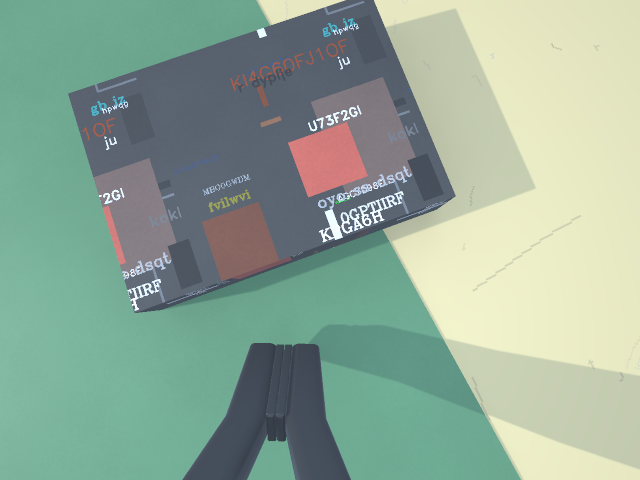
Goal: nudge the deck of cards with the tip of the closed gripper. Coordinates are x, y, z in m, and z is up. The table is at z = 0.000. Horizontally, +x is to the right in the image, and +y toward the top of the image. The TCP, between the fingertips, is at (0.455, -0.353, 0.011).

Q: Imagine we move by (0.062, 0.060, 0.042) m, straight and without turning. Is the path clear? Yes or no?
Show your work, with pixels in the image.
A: Path of the gripper's tip: (284, 356) to (566, 90)
Height above the table: 0.011 m to 0.053 m
Nothing is in the way.
Answer: Yes

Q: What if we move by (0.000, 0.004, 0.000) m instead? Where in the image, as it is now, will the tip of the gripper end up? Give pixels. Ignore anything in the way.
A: (285, 342)

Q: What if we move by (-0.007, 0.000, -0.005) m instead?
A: (262, 353)
